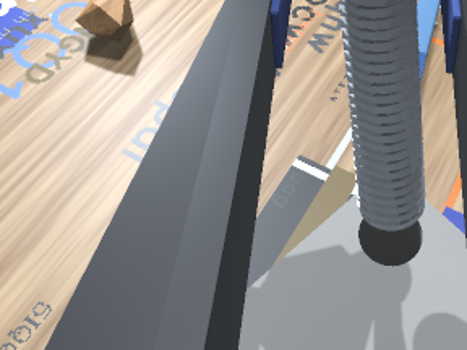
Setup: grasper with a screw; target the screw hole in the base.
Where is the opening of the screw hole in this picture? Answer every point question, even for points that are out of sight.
(390, 234)
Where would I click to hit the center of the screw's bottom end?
(391, 204)
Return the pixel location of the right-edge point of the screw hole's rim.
(422, 237)
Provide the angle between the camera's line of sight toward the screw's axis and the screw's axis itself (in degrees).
42°
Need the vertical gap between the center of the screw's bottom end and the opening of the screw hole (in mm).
22 mm
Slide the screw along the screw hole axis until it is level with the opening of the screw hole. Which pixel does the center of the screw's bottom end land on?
(388, 252)
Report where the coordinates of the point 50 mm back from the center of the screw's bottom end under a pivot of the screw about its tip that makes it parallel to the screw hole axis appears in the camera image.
(402, 61)
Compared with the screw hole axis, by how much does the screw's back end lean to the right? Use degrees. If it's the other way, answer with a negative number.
-6
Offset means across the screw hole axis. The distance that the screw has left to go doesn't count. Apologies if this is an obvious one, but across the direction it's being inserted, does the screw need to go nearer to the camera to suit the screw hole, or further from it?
further
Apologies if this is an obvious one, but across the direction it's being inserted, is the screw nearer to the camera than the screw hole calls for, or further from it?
nearer
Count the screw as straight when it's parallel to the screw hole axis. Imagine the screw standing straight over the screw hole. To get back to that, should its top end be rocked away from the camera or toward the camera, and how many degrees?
Toward the camera, 11 degrees.
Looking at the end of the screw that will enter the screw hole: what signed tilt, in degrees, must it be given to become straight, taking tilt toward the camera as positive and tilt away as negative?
-11°
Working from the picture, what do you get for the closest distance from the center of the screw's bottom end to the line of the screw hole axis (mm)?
5 mm
